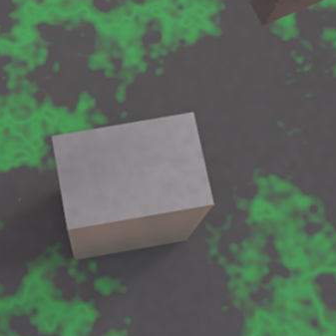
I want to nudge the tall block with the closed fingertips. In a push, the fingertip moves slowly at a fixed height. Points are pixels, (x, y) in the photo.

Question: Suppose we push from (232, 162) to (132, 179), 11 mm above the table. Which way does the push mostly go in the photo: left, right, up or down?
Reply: left

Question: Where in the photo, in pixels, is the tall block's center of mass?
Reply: (127, 194)

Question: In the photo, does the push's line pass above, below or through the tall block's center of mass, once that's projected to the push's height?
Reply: Above it

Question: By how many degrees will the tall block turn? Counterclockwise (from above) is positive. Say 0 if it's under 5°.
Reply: 14
